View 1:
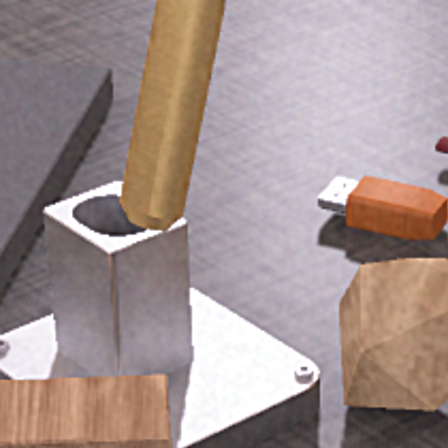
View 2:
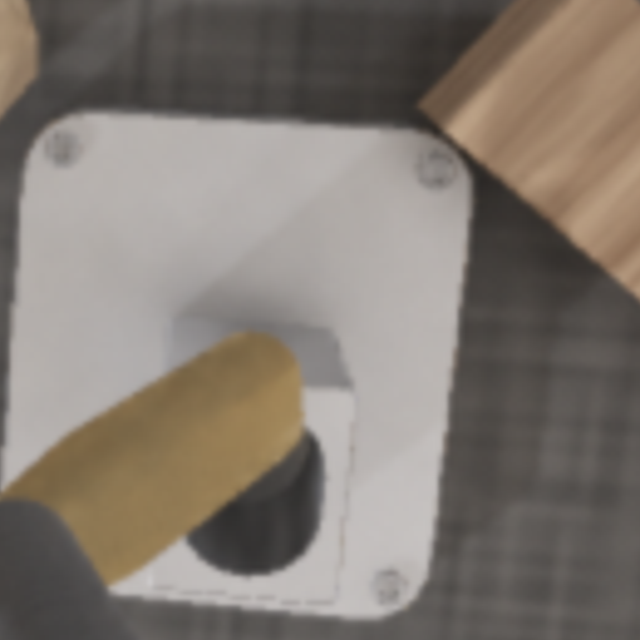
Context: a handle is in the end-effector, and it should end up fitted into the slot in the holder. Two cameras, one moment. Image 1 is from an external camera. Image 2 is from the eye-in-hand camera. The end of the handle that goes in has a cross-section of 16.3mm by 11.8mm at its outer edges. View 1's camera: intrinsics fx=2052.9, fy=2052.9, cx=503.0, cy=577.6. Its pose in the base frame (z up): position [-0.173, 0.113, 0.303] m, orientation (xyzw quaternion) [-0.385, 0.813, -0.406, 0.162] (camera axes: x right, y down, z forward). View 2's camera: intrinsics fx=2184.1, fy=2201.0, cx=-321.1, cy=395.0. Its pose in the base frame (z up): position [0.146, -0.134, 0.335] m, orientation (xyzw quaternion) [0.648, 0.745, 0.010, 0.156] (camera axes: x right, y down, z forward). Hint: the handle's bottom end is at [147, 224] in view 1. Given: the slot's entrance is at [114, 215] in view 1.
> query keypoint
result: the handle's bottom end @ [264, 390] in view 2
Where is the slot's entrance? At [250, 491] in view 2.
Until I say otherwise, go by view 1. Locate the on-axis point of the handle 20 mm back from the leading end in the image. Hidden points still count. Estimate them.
[163, 142]
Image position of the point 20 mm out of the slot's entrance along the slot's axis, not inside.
[109, 139]
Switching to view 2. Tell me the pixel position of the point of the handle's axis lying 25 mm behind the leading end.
[195, 438]
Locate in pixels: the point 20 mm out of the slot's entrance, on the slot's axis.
[255, 535]
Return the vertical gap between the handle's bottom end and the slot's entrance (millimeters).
3.2
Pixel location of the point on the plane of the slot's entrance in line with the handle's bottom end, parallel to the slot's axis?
[263, 384]
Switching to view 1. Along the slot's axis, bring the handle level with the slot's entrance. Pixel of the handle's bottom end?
[148, 236]
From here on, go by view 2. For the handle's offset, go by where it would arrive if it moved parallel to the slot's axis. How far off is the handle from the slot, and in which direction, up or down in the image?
13.6 mm up
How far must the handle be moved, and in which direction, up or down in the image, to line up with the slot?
13.6 mm down
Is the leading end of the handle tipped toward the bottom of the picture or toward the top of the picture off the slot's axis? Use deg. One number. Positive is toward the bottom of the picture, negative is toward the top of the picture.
-2
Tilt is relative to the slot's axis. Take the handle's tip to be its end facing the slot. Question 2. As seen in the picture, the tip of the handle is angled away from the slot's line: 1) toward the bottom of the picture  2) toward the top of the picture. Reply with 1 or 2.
2
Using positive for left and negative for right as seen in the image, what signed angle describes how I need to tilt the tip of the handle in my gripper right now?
19°
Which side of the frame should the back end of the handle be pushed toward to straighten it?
Right
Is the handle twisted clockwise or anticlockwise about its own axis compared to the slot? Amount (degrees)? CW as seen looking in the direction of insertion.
9° anticlockwise
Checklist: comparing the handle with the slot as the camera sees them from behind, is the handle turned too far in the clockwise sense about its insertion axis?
No
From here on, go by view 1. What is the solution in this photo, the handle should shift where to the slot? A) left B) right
A
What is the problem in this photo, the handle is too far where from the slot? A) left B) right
B
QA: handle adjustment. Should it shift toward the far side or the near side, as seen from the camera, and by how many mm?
Far side, 11.4 mm
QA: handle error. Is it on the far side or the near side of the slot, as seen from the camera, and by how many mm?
Near side, 11.4 mm
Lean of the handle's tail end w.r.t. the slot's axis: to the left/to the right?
right
